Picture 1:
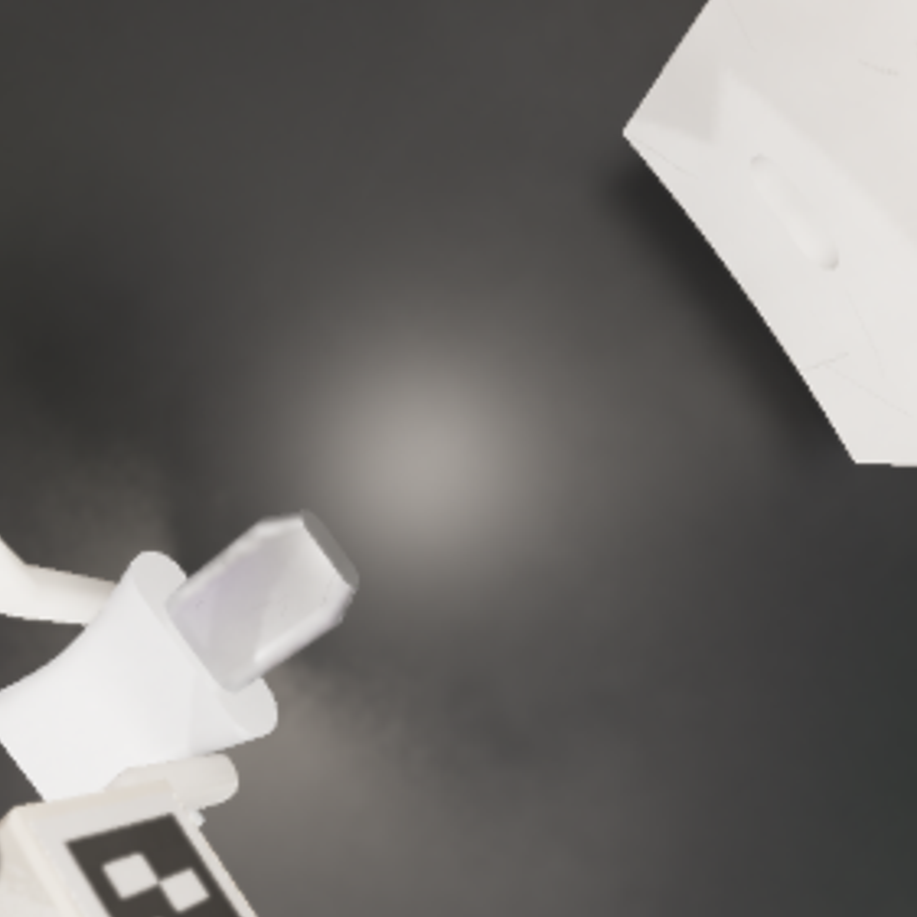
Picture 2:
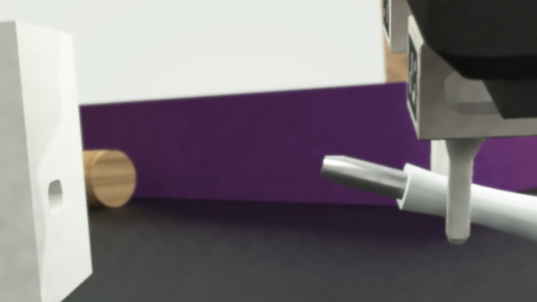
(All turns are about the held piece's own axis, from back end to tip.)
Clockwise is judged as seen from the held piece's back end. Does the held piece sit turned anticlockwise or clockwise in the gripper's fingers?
Clockwise

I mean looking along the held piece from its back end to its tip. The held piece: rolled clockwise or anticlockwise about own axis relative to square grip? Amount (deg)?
Clockwise, 17 deg
